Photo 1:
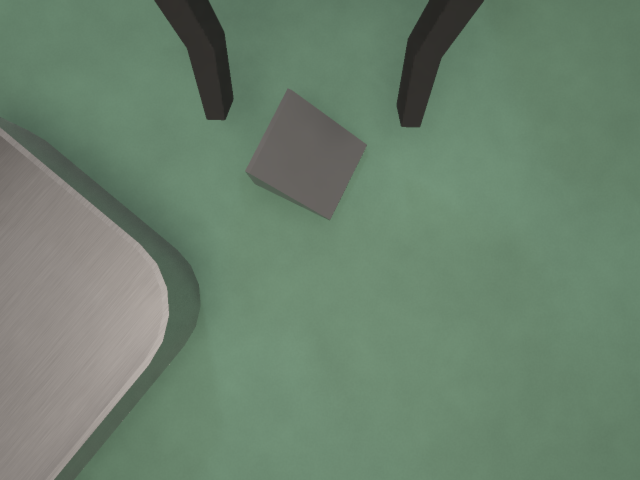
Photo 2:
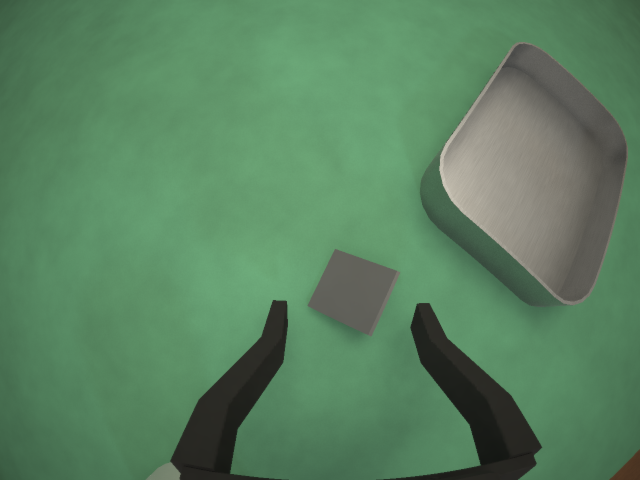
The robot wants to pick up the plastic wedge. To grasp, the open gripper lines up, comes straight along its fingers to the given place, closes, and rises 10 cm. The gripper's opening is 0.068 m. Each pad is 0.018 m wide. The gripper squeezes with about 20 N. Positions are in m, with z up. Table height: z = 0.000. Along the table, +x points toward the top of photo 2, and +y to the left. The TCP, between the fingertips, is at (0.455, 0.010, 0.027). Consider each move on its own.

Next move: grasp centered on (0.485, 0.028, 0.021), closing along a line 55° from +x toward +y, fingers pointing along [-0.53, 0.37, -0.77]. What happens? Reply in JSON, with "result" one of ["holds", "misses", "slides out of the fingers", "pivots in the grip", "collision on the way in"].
{"result": "collision on the way in"}

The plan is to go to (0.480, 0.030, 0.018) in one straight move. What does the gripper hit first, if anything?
The plastic wedge

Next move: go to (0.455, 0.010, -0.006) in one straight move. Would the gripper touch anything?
Yes.
